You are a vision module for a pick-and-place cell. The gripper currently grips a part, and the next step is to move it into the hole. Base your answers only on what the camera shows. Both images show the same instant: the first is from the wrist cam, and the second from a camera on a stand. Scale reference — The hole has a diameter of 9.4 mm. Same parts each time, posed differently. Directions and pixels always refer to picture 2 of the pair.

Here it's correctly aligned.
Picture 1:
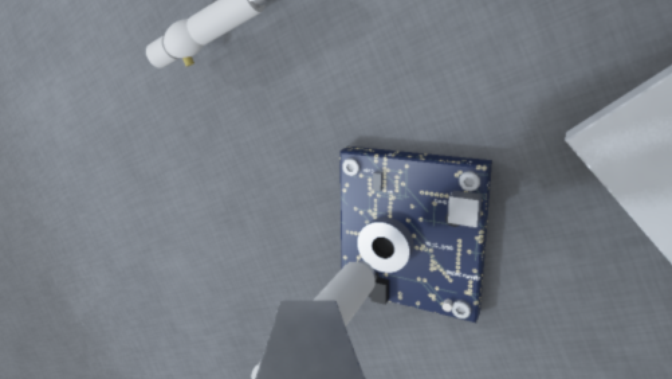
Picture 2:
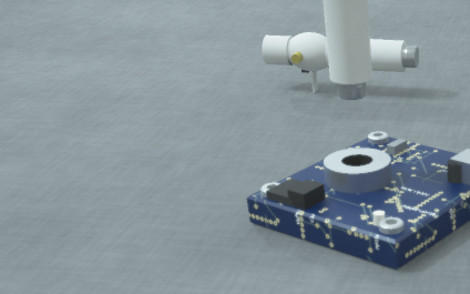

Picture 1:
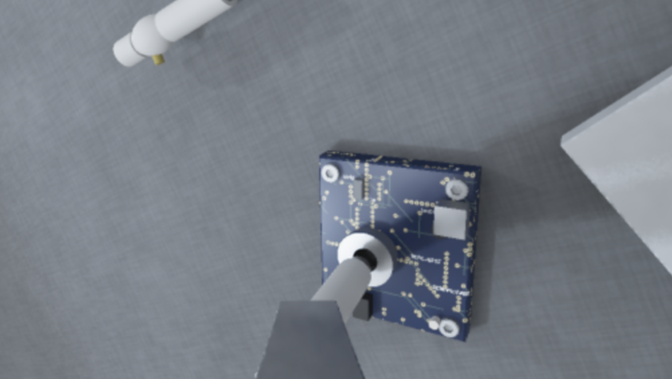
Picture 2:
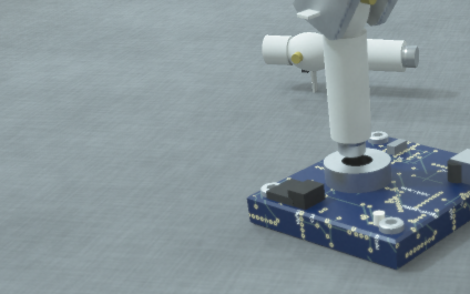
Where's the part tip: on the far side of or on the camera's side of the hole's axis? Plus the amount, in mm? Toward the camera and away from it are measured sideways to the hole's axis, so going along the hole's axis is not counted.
camera's side, 0.4 mm
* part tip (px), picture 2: (352, 151)
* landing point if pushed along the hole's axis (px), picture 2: (353, 161)

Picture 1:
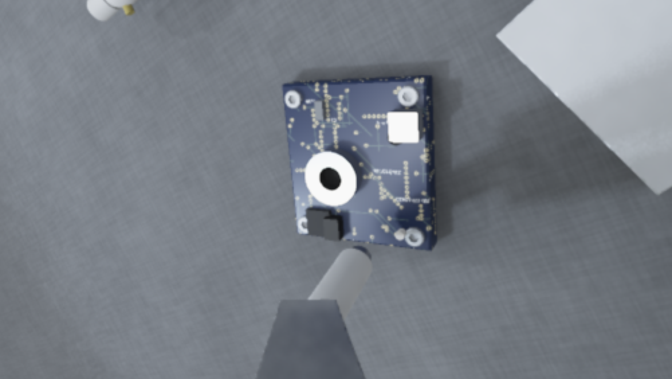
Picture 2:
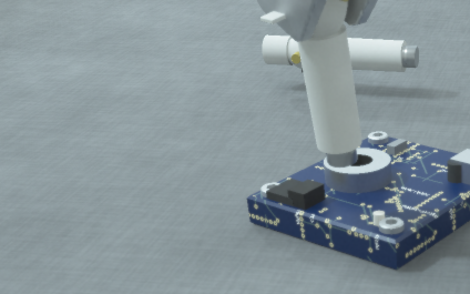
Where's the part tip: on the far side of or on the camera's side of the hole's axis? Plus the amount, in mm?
camera's side, 27.2 mm
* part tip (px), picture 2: (342, 160)
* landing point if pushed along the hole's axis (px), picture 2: (345, 198)

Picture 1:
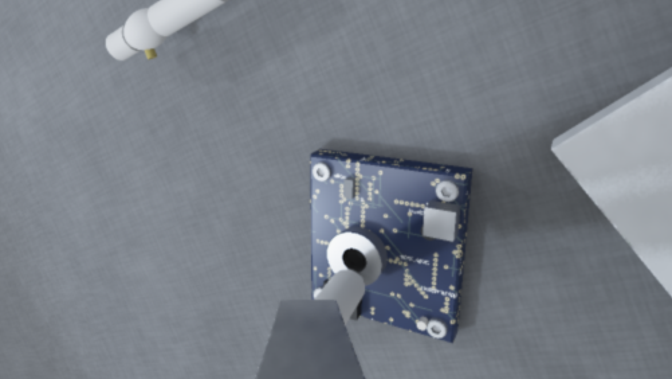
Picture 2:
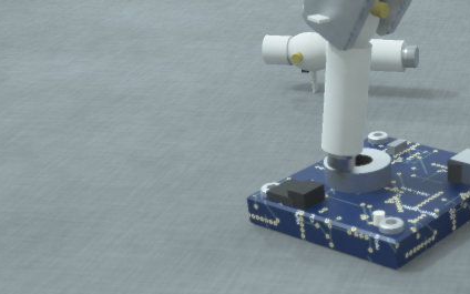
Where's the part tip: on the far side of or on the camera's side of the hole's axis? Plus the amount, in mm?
camera's side, 5.5 mm
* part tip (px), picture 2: (341, 165)
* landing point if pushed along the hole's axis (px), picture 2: (341, 168)
